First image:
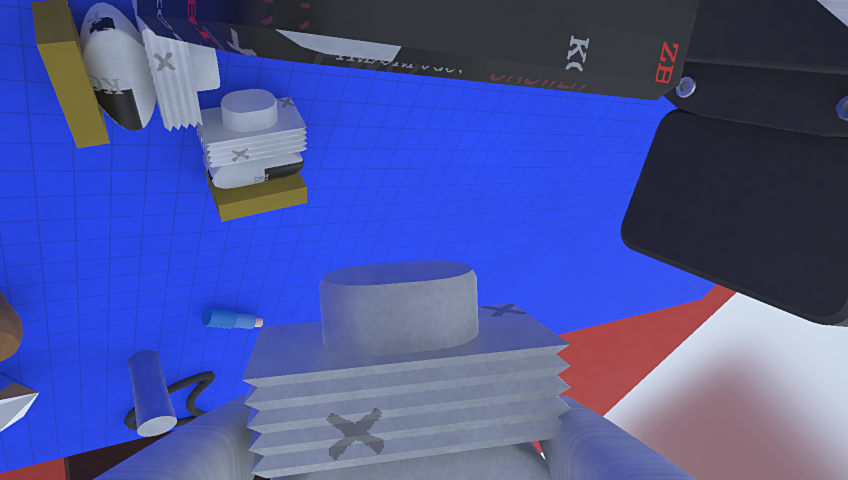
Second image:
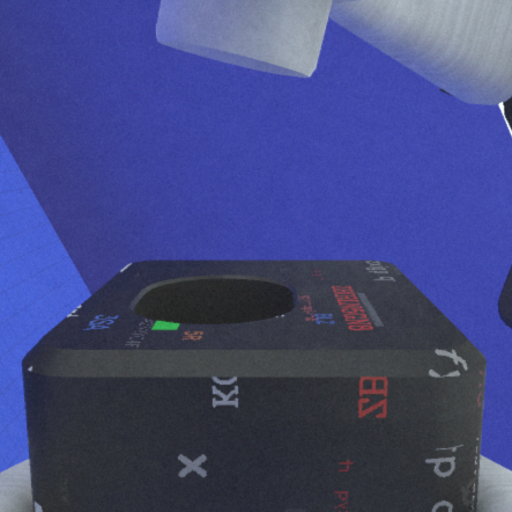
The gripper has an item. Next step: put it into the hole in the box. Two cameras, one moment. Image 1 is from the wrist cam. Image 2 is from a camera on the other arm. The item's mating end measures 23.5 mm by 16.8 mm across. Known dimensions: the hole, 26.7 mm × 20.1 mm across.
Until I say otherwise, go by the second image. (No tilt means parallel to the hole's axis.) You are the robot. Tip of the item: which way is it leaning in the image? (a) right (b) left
b

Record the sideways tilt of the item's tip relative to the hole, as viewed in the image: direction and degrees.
Left, 13°

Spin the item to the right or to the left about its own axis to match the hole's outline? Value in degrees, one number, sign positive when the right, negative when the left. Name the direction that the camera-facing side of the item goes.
-24

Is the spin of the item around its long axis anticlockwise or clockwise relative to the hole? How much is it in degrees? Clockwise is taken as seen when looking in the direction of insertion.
24° anticlockwise

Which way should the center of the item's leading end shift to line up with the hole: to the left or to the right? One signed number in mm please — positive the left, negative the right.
2.2

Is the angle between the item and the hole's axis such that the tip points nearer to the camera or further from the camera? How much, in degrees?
4° further

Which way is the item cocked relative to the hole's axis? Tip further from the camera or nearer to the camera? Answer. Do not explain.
Further

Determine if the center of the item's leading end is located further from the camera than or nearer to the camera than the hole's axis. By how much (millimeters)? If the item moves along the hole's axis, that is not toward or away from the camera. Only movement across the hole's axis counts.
3.3 mm nearer

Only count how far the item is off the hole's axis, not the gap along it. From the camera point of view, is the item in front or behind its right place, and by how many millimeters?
In front, 3.3 mm

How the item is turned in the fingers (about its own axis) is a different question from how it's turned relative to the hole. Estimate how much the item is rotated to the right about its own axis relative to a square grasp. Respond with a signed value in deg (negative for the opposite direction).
-10

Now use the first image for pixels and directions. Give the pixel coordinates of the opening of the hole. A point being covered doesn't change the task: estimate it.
(391, 64)

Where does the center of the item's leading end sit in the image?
(398, 271)

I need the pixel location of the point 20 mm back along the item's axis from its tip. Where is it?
(405, 399)

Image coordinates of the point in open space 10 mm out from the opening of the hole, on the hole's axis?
(384, 139)

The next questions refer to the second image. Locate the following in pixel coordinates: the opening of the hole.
(216, 295)

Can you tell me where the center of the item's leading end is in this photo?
(231, 59)

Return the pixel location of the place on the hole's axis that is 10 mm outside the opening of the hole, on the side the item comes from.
(215, 219)

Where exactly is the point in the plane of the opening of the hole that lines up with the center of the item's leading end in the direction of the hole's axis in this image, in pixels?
(234, 301)

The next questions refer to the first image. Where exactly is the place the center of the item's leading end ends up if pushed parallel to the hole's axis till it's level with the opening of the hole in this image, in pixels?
(421, 68)
